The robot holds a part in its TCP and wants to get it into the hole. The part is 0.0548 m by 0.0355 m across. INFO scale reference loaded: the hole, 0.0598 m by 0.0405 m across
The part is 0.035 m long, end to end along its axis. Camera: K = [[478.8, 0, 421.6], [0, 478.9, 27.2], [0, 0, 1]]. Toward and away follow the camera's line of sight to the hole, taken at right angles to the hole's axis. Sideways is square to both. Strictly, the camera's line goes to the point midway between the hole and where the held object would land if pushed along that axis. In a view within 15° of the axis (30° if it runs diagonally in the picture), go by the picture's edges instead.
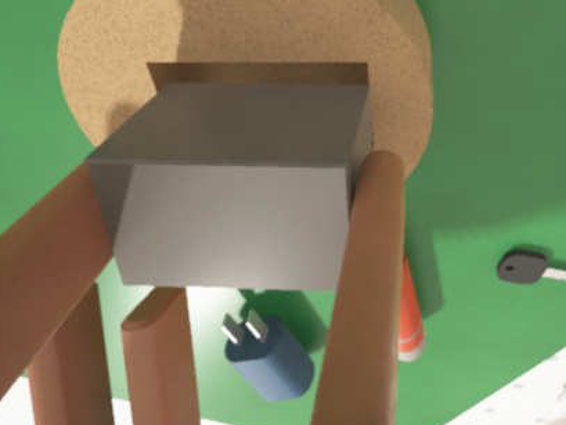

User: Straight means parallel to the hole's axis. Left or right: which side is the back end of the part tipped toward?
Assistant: Left
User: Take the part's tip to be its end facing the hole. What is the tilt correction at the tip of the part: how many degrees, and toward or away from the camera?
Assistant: 9° toward the camera
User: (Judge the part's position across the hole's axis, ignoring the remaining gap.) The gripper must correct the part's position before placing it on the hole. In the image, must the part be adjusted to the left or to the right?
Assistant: To the left
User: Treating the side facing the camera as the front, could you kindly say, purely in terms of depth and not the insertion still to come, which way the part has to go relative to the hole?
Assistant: Toward the front
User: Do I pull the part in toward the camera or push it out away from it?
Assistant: Pull it in toward the camera, 1.1 mm.
